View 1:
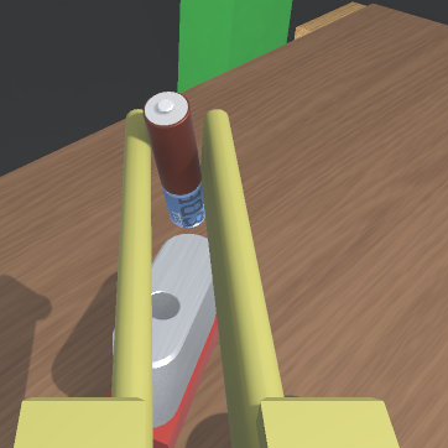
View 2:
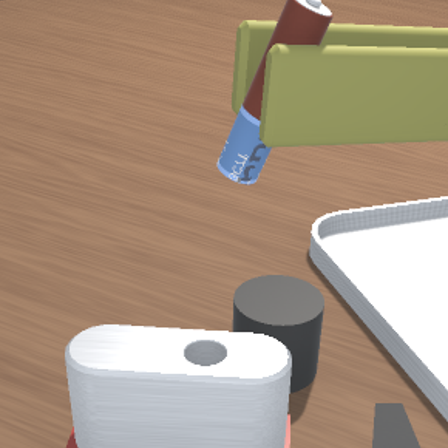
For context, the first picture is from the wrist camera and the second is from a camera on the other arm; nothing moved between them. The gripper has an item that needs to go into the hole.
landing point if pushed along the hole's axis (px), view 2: [231, 333]
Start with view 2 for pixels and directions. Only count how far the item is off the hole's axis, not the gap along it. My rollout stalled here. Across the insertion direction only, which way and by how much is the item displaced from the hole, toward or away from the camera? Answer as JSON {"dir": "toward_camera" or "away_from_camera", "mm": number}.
{"dir": "away_from_camera", "mm": 9.0}
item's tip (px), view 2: [236, 172]
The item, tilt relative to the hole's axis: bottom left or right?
left
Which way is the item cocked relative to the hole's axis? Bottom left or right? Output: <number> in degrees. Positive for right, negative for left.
-20
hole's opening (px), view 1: [162, 305]
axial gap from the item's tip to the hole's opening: 49.1 mm
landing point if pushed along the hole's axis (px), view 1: [182, 329]
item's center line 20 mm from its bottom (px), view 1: [179, 170]
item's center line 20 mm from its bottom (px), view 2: [268, 101]
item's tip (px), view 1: [188, 211]
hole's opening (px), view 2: [205, 352]
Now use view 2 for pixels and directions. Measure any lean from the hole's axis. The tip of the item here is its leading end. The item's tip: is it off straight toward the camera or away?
Away, by 3°.
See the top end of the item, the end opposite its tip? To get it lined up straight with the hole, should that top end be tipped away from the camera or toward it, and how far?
Away from the camera, 3 degrees.
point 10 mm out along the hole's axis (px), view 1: [163, 284]
